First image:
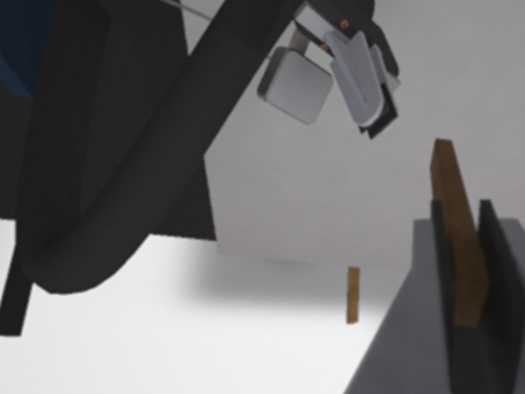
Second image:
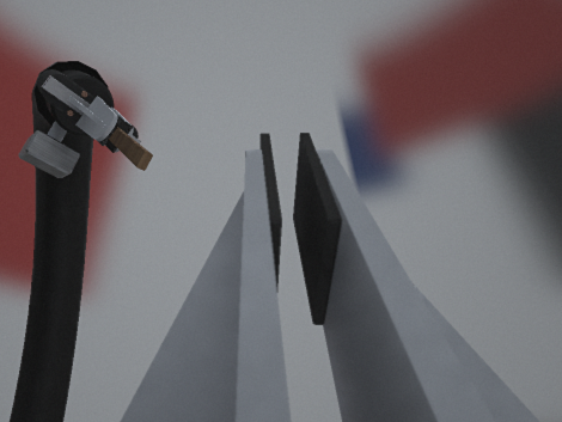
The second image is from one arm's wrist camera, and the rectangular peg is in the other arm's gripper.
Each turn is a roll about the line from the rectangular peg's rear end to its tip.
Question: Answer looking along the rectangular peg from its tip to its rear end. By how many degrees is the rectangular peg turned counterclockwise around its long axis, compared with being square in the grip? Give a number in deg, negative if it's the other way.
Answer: 9
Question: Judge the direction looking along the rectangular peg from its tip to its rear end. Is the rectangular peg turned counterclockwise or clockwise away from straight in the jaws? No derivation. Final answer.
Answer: counterclockwise
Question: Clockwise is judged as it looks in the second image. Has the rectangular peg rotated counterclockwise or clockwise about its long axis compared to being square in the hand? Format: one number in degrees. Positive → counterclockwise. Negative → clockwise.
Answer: 9
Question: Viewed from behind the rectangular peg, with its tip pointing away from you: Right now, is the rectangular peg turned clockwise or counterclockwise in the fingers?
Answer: clockwise
